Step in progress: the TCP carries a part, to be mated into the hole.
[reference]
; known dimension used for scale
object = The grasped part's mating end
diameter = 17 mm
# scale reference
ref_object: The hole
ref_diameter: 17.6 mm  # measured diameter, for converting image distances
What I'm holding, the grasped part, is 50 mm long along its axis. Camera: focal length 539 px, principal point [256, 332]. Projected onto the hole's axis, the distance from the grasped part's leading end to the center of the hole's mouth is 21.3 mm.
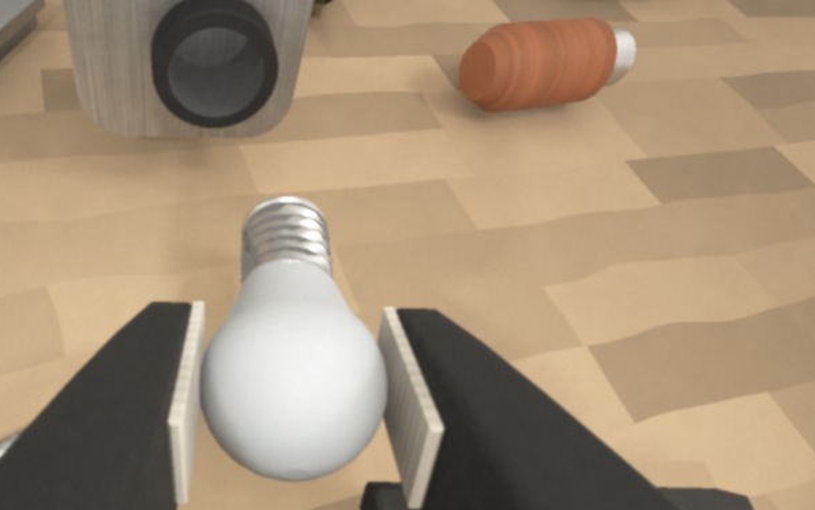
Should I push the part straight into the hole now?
No. Tilt the part's back end 7.3° right and 5.5° away from the camera, pivoting on its leading end. Move the part 6.8 mm left and 20.4 mm towards the camera. Then guide it straight in.
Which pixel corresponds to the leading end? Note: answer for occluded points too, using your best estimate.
[284, 227]
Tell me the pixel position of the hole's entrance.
[216, 75]
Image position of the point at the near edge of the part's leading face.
[279, 196]
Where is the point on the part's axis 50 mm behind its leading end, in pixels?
[296, 474]
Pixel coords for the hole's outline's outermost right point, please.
[263, 64]
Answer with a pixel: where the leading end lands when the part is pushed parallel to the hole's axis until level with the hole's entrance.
[267, 154]
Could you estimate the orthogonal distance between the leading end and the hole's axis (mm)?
21.5 mm
